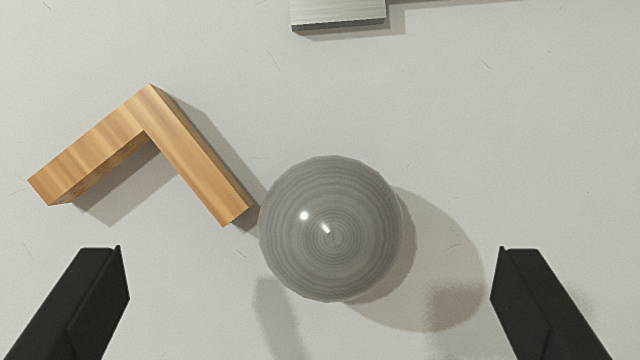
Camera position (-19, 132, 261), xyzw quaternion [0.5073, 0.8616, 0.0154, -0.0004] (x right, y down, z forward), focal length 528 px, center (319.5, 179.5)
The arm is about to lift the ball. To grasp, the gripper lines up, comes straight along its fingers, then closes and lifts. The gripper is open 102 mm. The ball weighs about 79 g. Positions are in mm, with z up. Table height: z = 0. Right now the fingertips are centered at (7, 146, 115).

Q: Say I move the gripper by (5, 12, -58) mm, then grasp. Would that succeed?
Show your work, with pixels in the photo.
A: Open fingertips: (200, 268) and (463, 268)
Their height above the table: 57 mm
Way in: clear.
The fingers overlap it by 3 mm from their tips.
They meet a corner or a slope.
That's too steep for friction to hold.
Answer: No.
